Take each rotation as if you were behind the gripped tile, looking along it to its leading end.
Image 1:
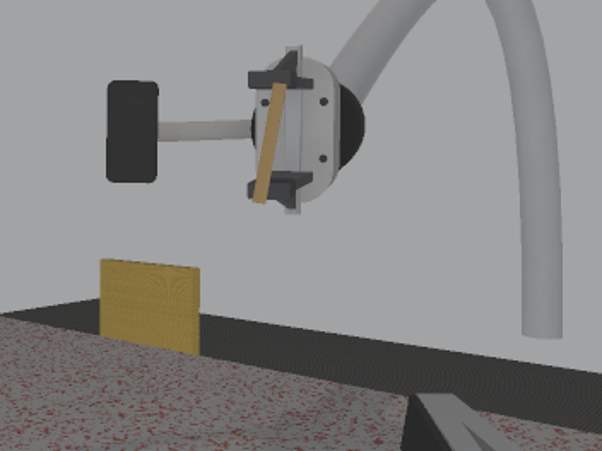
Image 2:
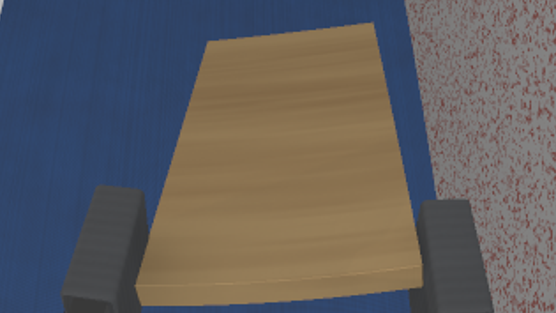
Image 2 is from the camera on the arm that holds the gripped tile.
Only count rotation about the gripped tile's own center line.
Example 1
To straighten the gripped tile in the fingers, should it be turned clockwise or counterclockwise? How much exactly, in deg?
clockwise, 10°
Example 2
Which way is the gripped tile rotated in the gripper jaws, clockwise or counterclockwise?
counterclockwise
